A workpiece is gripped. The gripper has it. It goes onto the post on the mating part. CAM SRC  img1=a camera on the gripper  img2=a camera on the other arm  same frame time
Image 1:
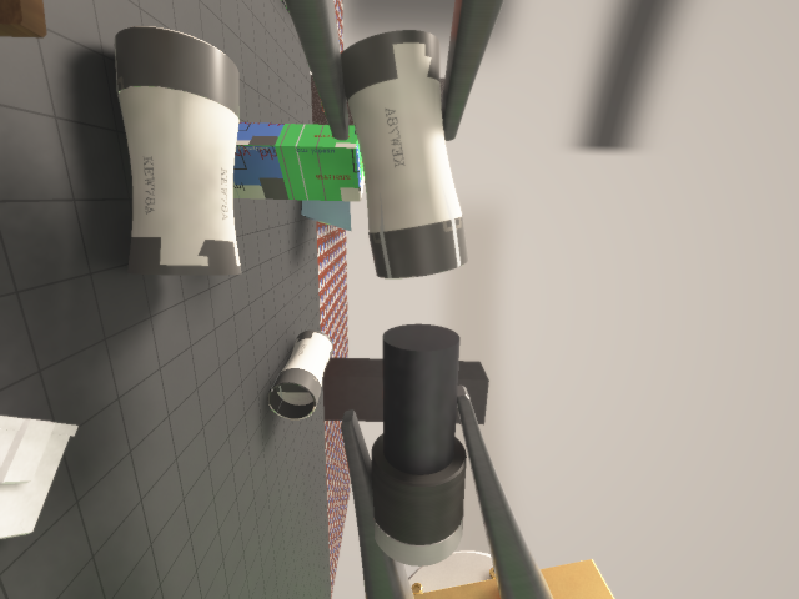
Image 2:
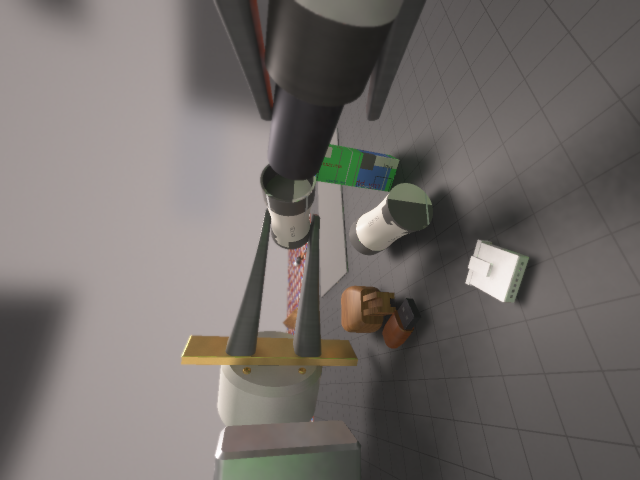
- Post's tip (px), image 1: [421, 336]
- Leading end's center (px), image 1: [421, 267]
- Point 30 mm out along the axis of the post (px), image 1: [423, 231]
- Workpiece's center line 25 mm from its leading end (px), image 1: [407, 177]
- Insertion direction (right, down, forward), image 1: [-0.01, 0.97, 0.25]
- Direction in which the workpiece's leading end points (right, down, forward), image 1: [0.18, 0.95, 0.25]
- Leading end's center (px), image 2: [288, 178]
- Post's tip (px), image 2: [294, 158]
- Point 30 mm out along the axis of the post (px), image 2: [285, 198]
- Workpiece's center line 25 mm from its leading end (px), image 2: [289, 206]
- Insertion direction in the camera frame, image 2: [0.24, -0.42, -0.88]
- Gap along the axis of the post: 19.6 mm
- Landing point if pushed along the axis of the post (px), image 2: [294, 150]
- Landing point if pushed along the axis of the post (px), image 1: [420, 331]
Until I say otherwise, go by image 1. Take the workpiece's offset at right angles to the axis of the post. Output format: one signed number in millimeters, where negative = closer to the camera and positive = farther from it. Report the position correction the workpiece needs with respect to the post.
-4.1
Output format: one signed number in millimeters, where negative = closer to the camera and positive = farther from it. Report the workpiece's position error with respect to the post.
4.1
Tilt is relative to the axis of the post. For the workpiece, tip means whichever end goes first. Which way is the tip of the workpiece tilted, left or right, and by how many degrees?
Right, 10 degrees
